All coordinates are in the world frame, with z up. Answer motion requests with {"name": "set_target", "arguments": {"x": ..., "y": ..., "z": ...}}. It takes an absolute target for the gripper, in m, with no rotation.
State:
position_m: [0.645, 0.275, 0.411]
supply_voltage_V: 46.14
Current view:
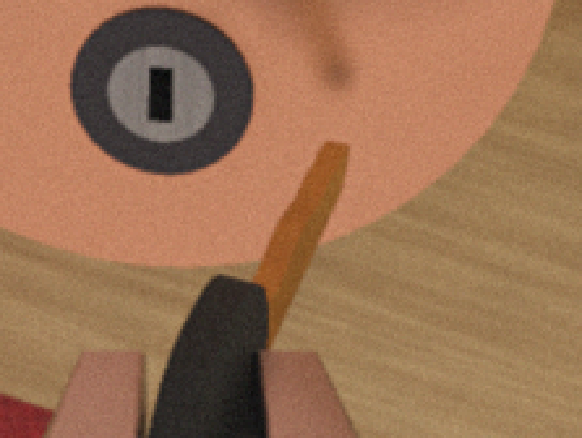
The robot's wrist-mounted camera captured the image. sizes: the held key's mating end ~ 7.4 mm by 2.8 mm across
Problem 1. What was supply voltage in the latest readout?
46.14 V

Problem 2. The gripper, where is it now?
[0.645, 0.275, 0.411]

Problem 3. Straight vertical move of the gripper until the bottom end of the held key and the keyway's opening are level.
{"name": "set_target", "arguments": {"x": 0.645, "y": 0.275, "z": 0.403}}
